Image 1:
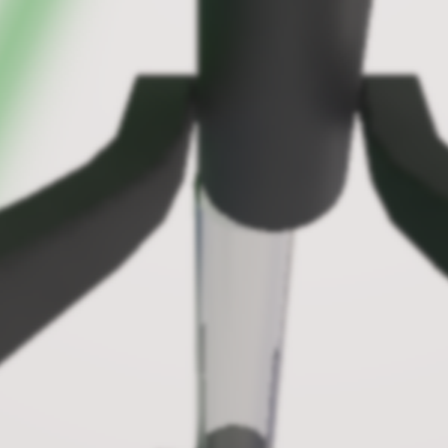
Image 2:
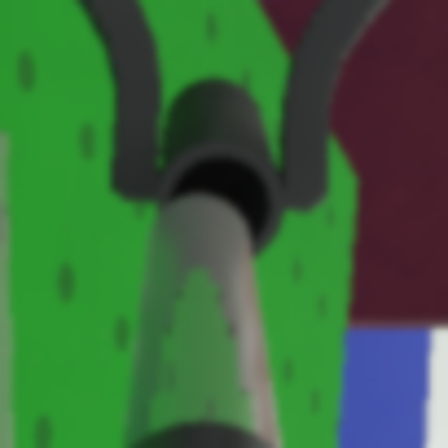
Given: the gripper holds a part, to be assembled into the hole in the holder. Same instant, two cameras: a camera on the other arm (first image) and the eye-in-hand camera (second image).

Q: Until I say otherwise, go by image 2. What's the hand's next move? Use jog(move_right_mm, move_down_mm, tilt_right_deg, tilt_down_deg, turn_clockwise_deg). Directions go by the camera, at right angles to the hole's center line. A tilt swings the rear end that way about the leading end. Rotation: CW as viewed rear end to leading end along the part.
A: jog(3.3, -3.7, 0, 0, 0)

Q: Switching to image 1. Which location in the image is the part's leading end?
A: (247, 178)

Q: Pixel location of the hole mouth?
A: (272, 163)

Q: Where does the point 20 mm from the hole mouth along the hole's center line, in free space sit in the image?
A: (266, 248)

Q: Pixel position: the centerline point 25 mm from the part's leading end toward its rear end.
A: (243, 275)

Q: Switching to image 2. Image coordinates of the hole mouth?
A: (220, 205)

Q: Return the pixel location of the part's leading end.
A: (198, 244)

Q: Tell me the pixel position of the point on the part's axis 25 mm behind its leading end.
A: (198, 290)

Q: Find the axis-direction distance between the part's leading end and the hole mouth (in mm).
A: 9.1

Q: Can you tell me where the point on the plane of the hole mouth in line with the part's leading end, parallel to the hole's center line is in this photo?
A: (197, 229)

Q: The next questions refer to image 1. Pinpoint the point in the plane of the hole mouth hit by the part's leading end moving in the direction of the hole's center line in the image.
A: (249, 137)

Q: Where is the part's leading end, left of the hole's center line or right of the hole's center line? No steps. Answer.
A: Left

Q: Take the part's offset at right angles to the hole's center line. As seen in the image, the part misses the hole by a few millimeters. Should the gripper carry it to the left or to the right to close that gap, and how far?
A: To the right, 3.2 mm
